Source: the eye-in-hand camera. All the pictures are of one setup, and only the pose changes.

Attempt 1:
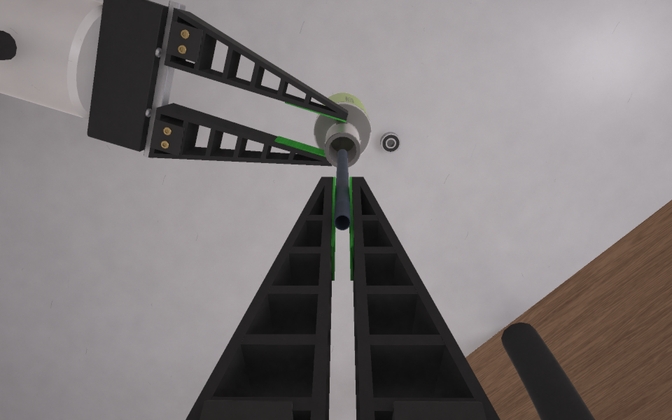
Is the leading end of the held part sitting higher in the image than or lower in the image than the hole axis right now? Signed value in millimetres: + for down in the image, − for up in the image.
-1.9
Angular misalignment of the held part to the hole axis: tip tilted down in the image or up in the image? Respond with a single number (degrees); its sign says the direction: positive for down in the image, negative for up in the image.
0
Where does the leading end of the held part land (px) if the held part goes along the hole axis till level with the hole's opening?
x=342, y=146
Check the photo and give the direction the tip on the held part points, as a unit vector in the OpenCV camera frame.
[0.01, -0.33, 0.94]

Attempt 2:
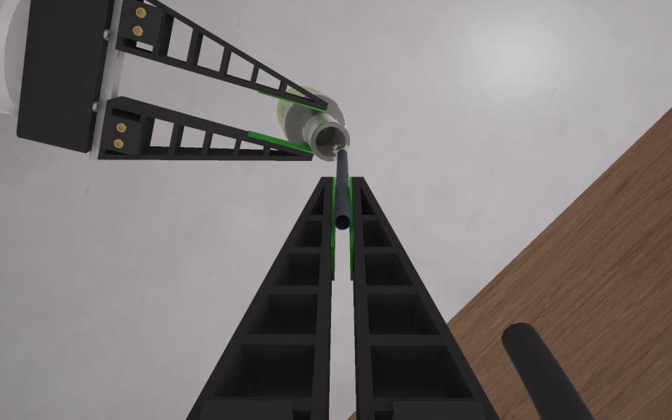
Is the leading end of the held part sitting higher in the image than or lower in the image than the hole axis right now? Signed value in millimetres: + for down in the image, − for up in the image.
6.1
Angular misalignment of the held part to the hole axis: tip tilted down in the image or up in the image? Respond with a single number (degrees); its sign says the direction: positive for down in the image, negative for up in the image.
-1
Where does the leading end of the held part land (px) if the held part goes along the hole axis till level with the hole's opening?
x=342, y=153
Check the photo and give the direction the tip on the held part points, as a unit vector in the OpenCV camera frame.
[0.01, -0.33, 0.94]

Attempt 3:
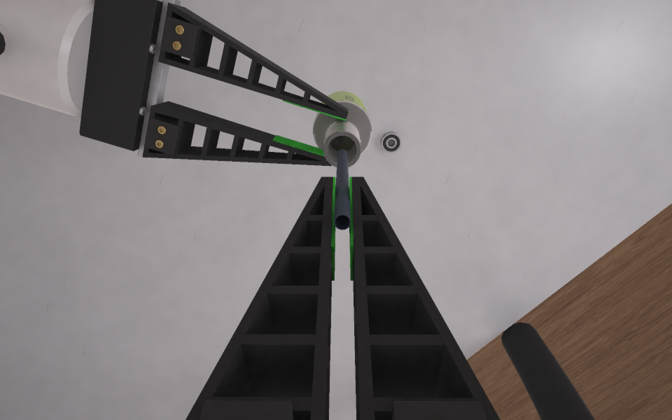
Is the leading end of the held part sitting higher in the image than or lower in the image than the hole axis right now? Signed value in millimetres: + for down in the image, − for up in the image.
0.0
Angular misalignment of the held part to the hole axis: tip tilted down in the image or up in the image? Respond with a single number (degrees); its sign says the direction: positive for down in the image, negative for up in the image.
0
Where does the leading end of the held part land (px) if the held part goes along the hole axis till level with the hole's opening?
x=342, y=150
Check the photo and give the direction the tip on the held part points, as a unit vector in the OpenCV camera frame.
[0.01, -0.33, 0.94]

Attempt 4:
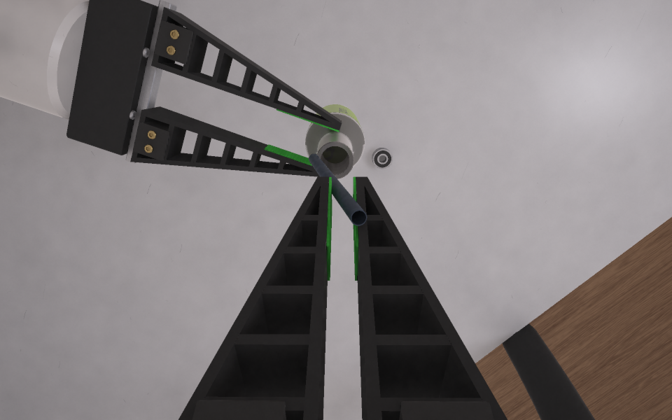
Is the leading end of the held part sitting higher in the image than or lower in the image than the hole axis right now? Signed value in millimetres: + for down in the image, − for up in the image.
-2.3
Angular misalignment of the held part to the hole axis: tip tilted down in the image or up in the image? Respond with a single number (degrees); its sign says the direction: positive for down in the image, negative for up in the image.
0
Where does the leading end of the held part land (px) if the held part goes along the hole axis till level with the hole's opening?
x=314, y=156
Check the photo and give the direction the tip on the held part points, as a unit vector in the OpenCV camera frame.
[-0.19, -0.29, 0.94]

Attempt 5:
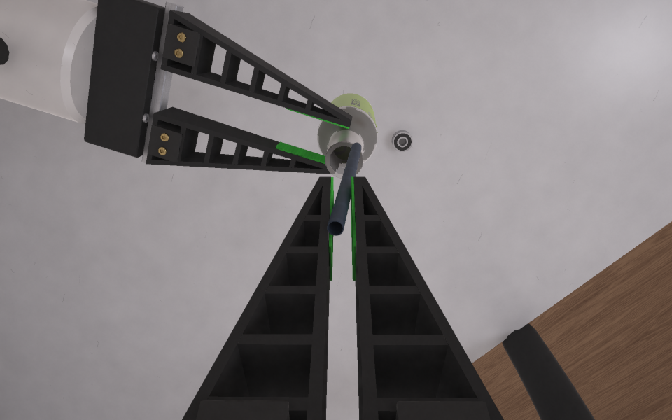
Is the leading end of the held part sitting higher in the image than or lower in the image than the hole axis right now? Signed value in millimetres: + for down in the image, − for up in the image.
-7.8
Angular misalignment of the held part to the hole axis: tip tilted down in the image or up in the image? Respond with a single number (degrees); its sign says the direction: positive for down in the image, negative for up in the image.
-2
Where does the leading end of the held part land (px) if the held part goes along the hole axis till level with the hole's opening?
x=356, y=145
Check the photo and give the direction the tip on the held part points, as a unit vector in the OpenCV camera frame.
[0.11, -0.38, 0.92]

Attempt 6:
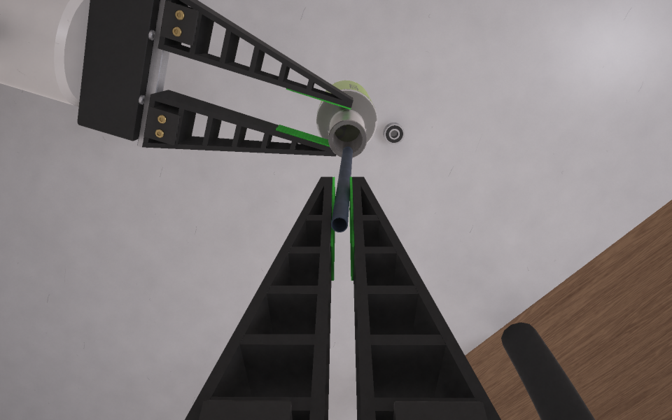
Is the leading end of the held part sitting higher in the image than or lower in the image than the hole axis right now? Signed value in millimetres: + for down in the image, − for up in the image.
4.7
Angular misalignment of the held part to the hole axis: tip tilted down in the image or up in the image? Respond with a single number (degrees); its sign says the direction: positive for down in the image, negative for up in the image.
0
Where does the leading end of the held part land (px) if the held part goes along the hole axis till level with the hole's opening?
x=347, y=148
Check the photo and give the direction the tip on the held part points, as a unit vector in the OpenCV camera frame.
[0.05, -0.35, 0.93]

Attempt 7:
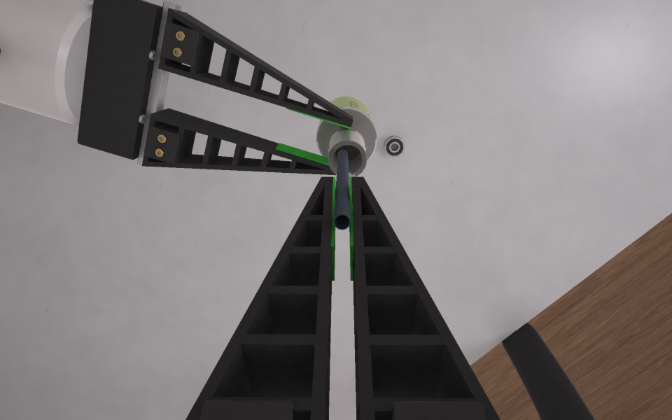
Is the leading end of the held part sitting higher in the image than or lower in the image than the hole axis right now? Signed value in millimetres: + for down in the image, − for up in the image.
-3.1
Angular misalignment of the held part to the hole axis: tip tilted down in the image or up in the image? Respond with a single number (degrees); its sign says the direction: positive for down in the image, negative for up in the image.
0
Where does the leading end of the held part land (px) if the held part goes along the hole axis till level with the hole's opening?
x=342, y=153
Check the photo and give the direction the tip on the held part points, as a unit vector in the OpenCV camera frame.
[0.02, -0.33, 0.94]

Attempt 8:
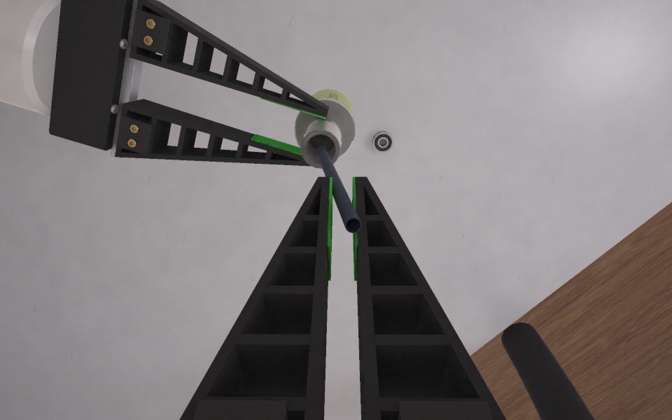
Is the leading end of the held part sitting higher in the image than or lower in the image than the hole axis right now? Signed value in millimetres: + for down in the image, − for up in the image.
0.3
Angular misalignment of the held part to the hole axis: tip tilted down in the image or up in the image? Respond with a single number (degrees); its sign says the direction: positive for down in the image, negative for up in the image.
-2
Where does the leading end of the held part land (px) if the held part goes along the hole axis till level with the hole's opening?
x=320, y=150
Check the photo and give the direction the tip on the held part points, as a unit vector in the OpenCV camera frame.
[-0.13, -0.36, 0.92]
